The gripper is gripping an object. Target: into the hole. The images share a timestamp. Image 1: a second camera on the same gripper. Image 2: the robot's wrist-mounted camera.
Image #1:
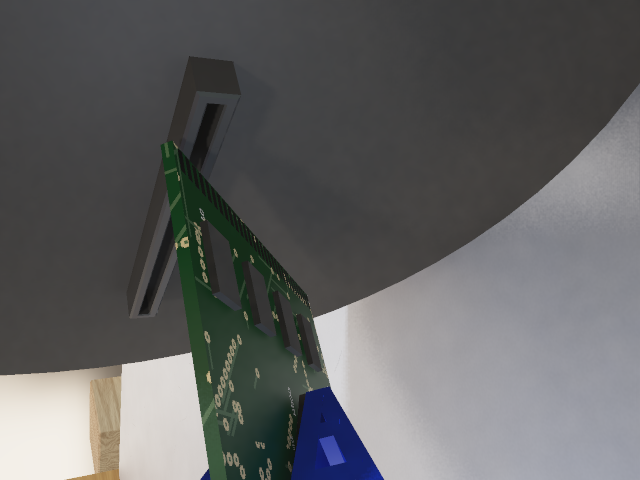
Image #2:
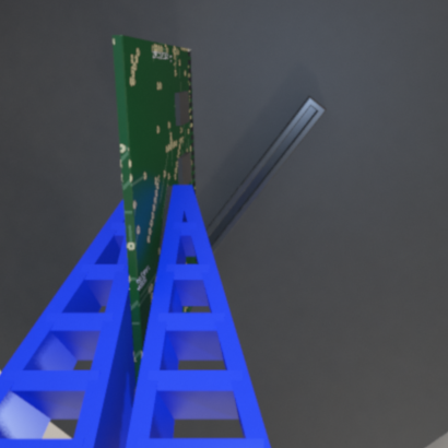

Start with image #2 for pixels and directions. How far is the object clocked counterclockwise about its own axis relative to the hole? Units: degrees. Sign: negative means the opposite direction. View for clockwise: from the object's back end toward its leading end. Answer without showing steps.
38

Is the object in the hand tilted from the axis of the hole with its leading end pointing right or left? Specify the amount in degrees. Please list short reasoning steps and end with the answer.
Leading end at [192, 176]
50 mm back along its center line: [135, 234]
If it were straight, that would be at [134, 231]
The difference has a component of 1.2 px right
At about 5.93 px/mm, that's 1.2 / 5.93 = 0.2 mm
Its back end leans asin(0.2 / 50) = 0° that way
Final answer: 0°

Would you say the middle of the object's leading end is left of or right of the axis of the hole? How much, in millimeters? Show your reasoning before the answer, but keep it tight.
Leading end at [192, 176], hole at [238, 205]
Gap along the axis ≈ 1.4 mm
Pushed straight in, it lands at [193, 175]
Its miss has a component of 44.3 px left
Scale that way ≈ 3.81 px/mm
Offset = 44.3 / 3.81 = 11.6 mm
Final answer: Left, 11.6 mm

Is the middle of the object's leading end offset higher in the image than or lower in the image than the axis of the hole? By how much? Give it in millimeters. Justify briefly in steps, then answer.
Leading end at [192, 176], hole at [238, 205]
Gap along the axis ≈ 1.4 mm
Pushed straight in, it lands at [193, 175]
Its miss has a component of 29.7 px up in the image
Scale that way ≈ 3.75 px/mm
Offset = 29.7 / 3.75 = 7.9 mm
Final answer: Higher, 7.9 mm

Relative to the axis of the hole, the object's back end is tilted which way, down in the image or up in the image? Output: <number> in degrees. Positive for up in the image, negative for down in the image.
-1
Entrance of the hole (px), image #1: [170, 237]
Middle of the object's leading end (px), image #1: [254, 240]
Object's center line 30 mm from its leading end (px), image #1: [292, 411]
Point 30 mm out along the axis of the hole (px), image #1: [199, 420]
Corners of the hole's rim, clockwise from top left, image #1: [206, 108], [223, 109], [149, 313], [139, 314]
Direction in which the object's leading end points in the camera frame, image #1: [-0.24, -0.86, 0.45]
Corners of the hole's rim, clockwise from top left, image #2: [309, 107], [315, 113], [173, 294], [167, 290]
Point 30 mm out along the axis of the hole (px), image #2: [222, 239]
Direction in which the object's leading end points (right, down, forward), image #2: [0.05, -0.23, 0.97]
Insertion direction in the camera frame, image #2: [0.05, -0.22, 0.97]
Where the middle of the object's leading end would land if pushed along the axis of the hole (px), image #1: [252, 233]
